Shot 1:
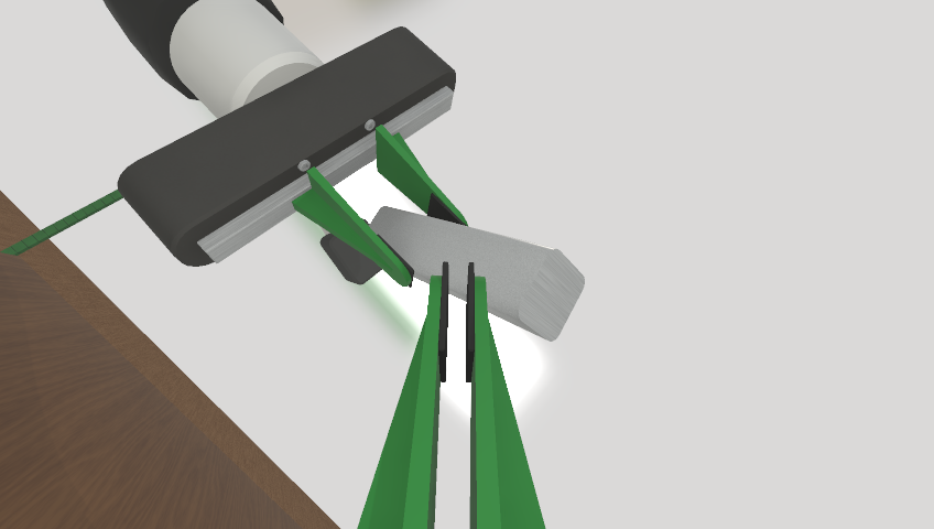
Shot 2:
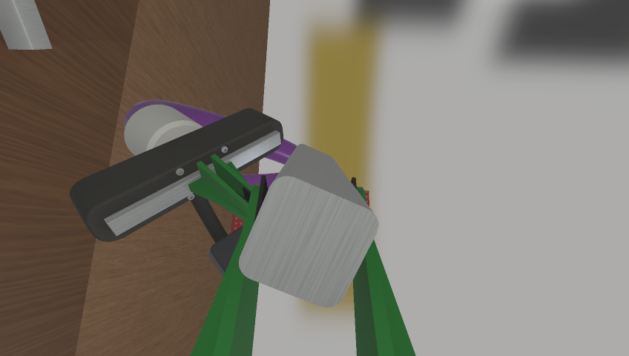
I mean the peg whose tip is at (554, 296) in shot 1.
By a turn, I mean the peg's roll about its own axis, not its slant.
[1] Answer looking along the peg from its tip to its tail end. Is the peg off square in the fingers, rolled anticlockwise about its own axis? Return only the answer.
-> Yes
